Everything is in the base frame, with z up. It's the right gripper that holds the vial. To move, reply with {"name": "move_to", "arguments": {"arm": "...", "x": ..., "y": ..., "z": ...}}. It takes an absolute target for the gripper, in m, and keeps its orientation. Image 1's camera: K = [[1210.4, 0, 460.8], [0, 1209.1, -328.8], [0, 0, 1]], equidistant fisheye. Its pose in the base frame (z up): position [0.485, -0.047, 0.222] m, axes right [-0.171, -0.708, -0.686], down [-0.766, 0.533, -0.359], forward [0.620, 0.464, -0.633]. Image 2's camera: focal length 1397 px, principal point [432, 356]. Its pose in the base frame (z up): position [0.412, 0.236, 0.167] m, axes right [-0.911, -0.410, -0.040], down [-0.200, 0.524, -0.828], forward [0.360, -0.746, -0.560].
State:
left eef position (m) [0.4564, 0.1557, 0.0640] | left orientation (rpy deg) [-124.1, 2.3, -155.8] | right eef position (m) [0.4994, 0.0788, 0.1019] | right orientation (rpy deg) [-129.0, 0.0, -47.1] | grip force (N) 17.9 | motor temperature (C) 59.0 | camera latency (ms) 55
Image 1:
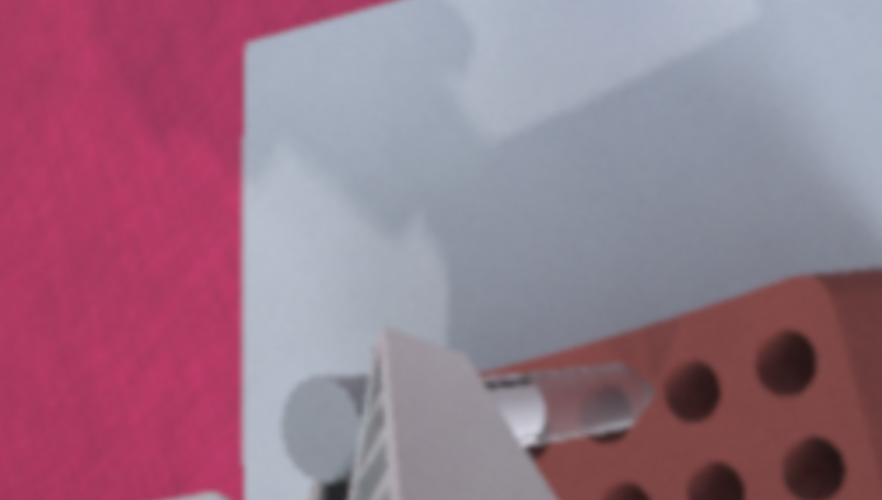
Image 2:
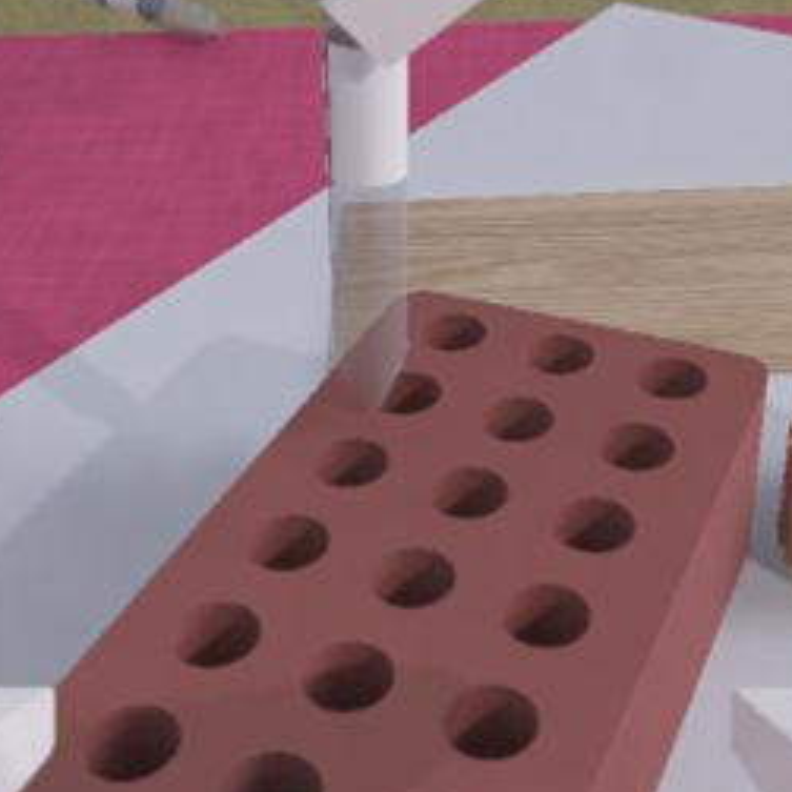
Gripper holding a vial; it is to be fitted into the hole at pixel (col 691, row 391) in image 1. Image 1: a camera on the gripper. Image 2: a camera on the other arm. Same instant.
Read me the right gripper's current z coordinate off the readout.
0.1019 m
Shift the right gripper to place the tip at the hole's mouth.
{"name": "move_to", "arguments": {"arm": "right", "x": 0.4974, "y": 0.0713, "z": 0.0997}}
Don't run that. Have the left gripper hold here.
{"name": "move_to", "arguments": {"arm": "left", "x": 0.4564, "y": 0.1557, "z": 0.0640}}
